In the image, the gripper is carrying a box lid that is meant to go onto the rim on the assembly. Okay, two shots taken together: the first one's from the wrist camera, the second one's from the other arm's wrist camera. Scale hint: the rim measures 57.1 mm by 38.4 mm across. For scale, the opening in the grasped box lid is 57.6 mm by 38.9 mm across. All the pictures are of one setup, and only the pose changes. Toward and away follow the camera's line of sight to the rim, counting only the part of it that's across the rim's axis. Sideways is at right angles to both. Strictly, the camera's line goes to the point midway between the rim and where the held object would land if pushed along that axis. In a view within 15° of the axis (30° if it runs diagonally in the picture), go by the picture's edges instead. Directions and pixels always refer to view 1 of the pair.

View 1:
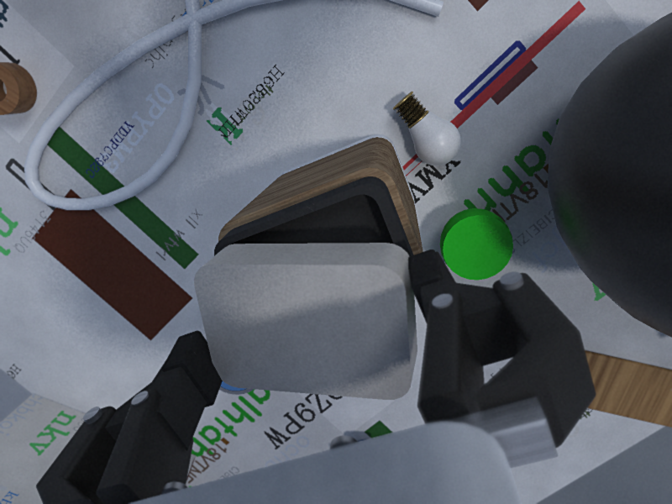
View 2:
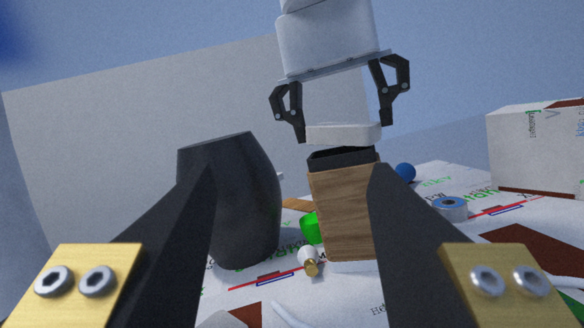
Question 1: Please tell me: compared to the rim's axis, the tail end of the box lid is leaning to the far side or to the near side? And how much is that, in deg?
7 degrees to the far side
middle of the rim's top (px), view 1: [315, 268]
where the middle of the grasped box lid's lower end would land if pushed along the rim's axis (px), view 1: [318, 298]

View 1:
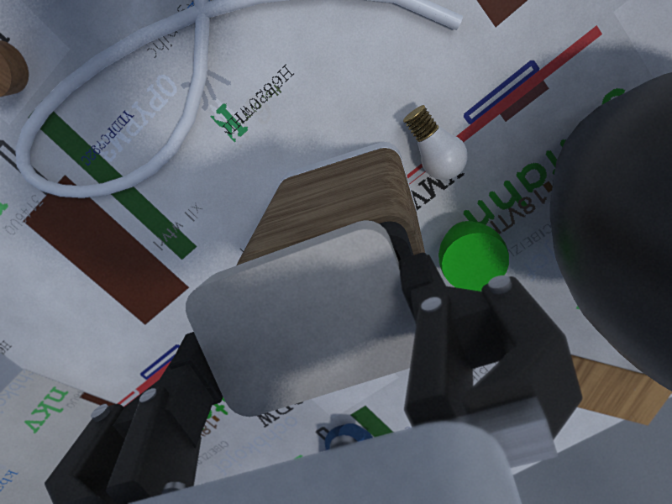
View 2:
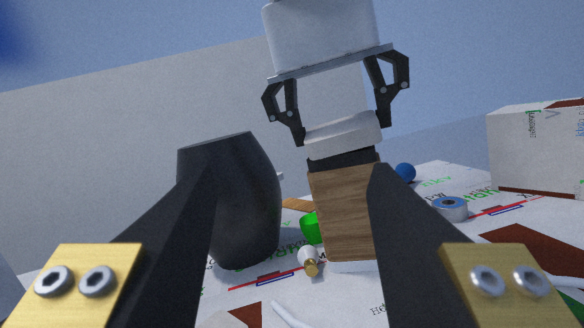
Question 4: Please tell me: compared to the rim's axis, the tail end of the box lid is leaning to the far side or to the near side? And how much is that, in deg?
13 degrees to the near side
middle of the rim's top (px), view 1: [333, 307]
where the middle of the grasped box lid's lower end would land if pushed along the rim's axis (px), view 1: [313, 298]

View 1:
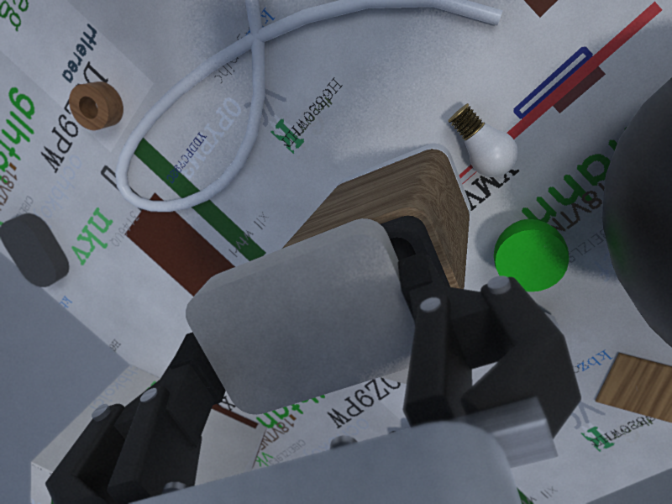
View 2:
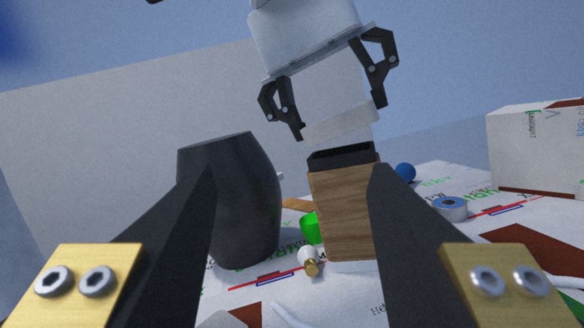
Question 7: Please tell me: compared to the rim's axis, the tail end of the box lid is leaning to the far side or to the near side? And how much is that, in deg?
9 degrees to the near side
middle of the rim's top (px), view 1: [356, 300]
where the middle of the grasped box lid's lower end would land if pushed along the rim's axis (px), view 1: [327, 281]

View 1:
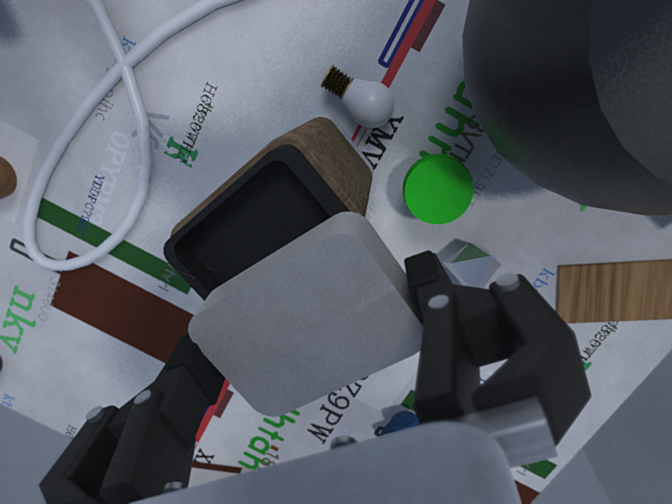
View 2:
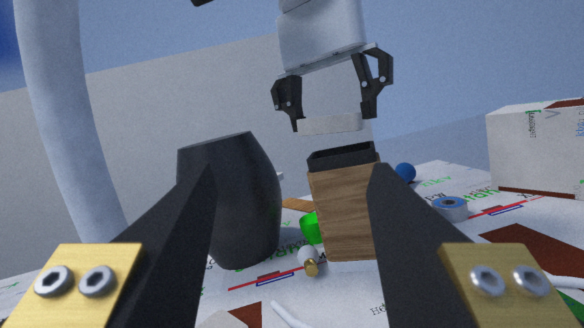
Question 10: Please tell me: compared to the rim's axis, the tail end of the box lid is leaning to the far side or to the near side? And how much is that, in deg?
7 degrees to the far side
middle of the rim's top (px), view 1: [255, 243]
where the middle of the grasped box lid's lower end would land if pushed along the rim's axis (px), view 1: [319, 286]

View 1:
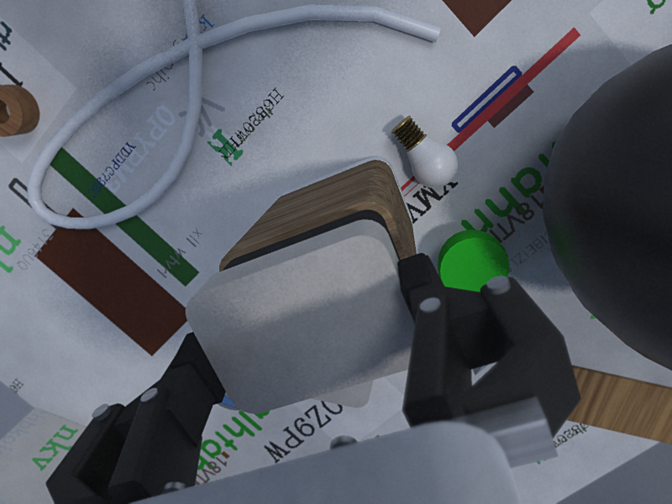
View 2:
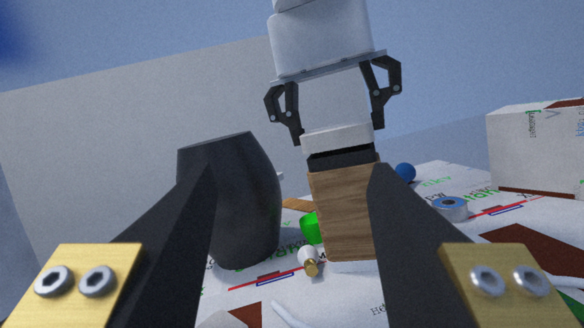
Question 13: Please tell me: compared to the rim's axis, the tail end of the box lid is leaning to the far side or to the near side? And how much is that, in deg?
0 degrees
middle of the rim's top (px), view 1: [314, 300]
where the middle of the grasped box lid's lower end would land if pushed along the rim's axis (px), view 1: [314, 300]

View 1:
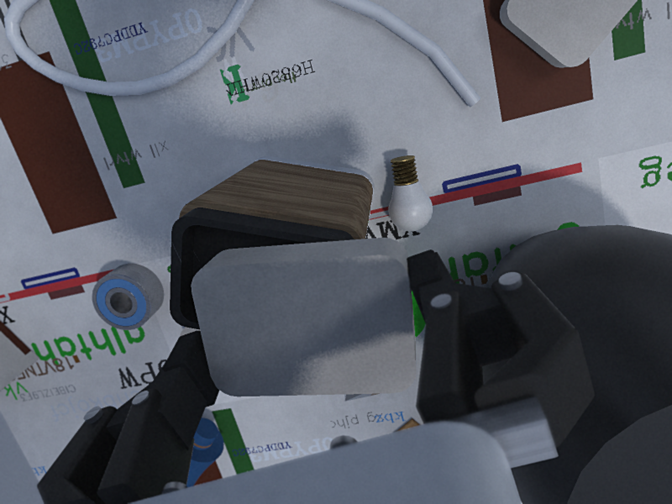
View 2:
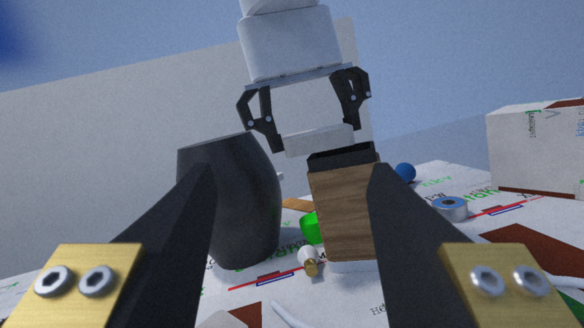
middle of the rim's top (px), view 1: [258, 286]
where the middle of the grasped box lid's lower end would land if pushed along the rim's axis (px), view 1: [315, 299]
